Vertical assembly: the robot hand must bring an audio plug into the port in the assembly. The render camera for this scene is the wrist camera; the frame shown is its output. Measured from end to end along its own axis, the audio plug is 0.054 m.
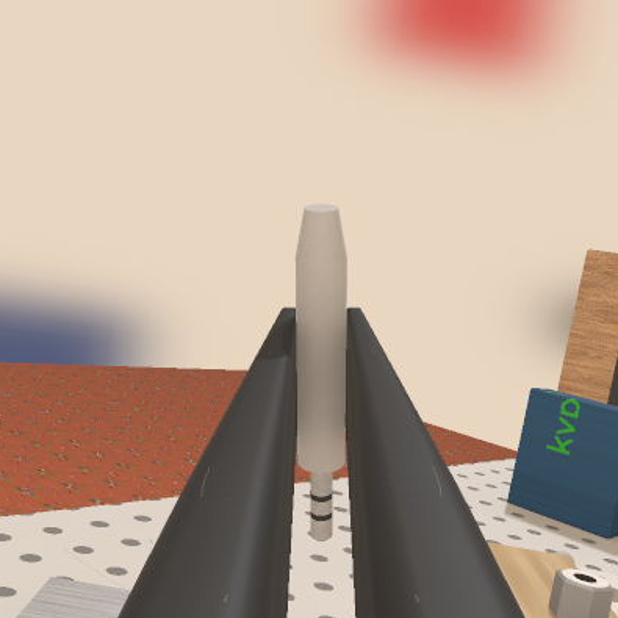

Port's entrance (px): (585, 578)
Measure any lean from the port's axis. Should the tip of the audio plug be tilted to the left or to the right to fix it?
The tip should be tilted to the left.
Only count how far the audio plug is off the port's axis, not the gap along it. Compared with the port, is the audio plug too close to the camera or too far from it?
Too close
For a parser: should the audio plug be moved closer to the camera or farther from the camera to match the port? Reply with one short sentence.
It should be moved farther from the camera.
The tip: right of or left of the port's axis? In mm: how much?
Left, 42.9 mm
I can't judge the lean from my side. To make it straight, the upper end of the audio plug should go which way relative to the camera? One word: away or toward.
away
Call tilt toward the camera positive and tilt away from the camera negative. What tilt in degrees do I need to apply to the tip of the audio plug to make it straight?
+18°
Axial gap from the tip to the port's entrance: 0.6 mm
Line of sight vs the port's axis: 73°
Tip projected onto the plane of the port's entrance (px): (320, 540)
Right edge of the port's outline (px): (597, 581)
